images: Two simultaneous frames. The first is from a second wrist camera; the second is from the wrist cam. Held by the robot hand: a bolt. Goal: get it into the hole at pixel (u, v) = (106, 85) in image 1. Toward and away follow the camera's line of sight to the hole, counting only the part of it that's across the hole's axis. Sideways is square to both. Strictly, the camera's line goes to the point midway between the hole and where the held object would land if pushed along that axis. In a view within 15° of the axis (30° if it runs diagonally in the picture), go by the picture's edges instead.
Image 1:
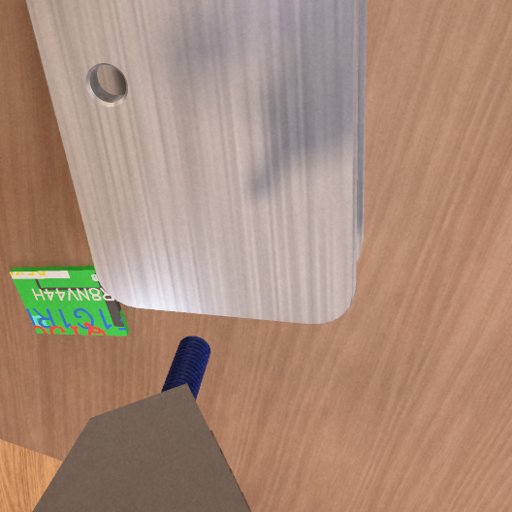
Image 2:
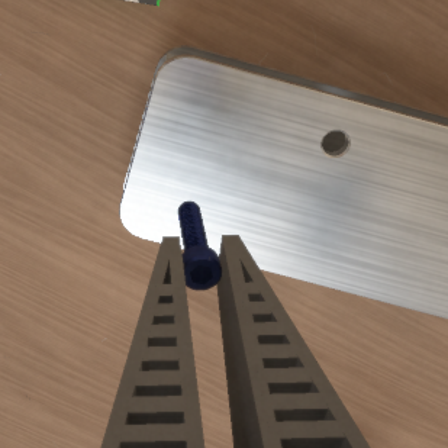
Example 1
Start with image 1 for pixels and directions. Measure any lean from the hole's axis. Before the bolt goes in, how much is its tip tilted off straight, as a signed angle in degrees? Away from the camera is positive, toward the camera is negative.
+7°
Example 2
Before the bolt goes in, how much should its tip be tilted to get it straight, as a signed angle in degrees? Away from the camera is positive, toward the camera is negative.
-7°
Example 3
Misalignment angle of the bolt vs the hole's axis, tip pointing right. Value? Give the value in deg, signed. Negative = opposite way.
0
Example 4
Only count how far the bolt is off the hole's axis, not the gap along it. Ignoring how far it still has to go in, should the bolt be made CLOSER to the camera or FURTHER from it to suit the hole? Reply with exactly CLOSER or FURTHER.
CLOSER
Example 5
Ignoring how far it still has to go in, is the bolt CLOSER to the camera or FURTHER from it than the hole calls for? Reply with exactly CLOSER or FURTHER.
FURTHER
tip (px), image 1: (194, 348)
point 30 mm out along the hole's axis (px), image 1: (36, 158)
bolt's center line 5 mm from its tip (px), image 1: (188, 365)
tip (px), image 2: (188, 210)
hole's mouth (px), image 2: (335, 144)
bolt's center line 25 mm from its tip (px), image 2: (199, 262)
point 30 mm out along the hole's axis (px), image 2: (363, 178)
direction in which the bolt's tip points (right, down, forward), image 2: [-0.01, -0.45, 0.89]
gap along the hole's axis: 28 mm
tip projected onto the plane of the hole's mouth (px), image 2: (186, 174)
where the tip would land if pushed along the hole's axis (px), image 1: (232, 257)
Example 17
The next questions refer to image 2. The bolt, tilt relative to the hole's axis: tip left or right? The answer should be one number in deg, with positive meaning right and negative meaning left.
-2
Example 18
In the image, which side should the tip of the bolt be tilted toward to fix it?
Right
